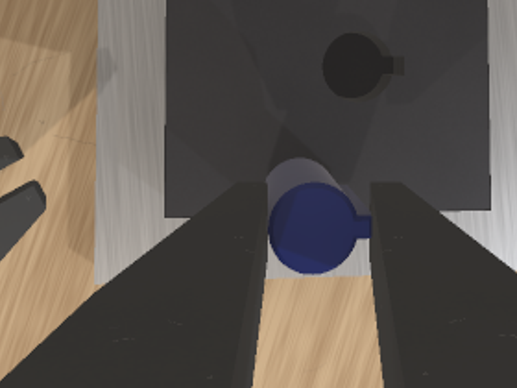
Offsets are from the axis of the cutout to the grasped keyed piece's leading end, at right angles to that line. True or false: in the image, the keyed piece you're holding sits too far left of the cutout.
True
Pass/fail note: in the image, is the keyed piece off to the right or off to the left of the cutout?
Off to the left
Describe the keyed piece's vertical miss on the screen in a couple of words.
Too far down
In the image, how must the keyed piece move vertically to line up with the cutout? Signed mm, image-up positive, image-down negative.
+28 mm
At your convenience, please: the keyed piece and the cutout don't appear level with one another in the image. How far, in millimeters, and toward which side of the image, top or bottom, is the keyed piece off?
Toward the bottom, 28 mm
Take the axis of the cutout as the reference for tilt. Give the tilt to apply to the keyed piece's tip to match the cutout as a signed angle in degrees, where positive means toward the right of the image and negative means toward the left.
+2.5°
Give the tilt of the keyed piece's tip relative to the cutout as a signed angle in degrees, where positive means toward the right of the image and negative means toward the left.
-2.5°
